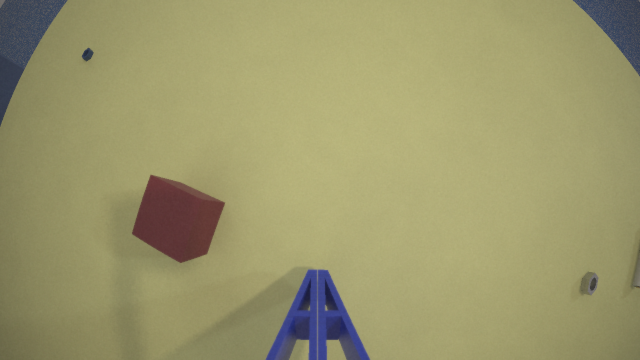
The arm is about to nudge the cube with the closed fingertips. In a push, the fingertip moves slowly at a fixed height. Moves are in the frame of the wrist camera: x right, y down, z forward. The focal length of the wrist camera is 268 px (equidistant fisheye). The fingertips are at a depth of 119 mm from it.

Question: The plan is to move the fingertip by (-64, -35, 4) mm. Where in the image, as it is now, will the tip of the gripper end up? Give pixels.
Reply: (189, 204)

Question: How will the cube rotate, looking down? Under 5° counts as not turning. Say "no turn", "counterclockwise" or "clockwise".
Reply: counterclockwise

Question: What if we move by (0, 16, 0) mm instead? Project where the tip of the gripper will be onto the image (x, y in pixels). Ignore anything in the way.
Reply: (317, 311)
